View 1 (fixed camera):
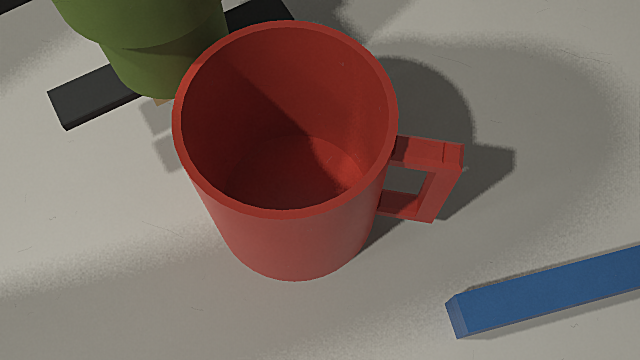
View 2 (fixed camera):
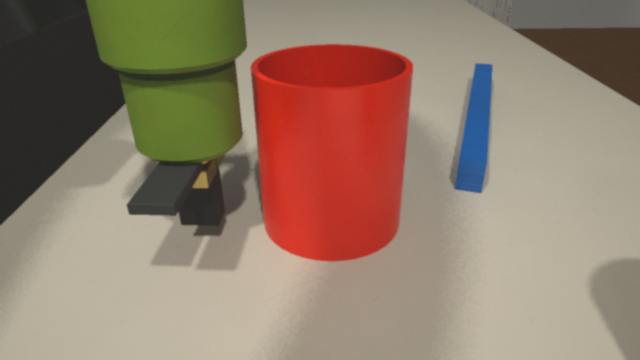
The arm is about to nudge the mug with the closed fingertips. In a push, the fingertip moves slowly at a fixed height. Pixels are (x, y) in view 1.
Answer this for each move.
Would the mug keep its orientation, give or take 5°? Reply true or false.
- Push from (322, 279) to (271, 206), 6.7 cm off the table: false
